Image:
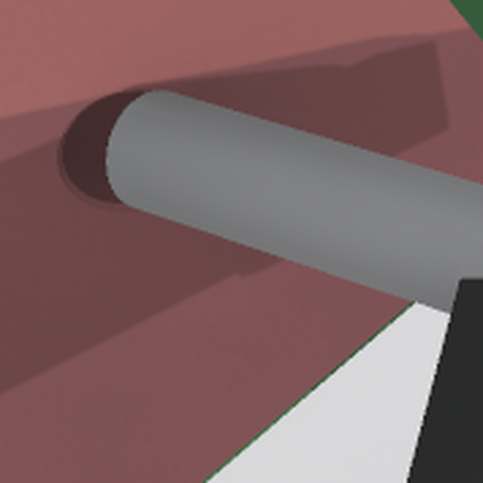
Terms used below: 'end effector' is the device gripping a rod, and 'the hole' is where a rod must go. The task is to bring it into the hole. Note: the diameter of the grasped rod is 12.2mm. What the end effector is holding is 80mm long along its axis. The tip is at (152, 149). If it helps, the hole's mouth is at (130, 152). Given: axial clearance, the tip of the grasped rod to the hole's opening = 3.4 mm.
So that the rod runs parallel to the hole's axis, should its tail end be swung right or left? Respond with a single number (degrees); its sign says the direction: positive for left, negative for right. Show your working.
Tip at (152, 149)
30 mm back along its center line: (394, 226)
If it were straight, that would be at (248, 321)
The difference has a component of 175.9 px right
At about 11.19 px/mm, that's 175.9 / 11.19 = 15.7 mm
Its tail end leans asin(15.7 / 30) = 32° that way, so its tip points left
Final answer: 32
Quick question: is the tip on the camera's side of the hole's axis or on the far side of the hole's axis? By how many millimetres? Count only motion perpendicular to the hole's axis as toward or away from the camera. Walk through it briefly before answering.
Tip at (152, 149), hole at (130, 152)
Gap along the axis ≈ 3.4 mm
Pushed straight in, it lands at (143, 133)
Its miss has a component of 11.8 px towards the camera
Scale that way ≈ 8.37 px/mm
Offset = 11.8 / 8.37 = 1.4 mm
Final answer: 1.4 mm to the camera's side
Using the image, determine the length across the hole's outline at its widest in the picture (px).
133
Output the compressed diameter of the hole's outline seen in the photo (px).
107
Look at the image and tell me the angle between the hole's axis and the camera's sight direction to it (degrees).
34
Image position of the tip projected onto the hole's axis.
(139, 169)
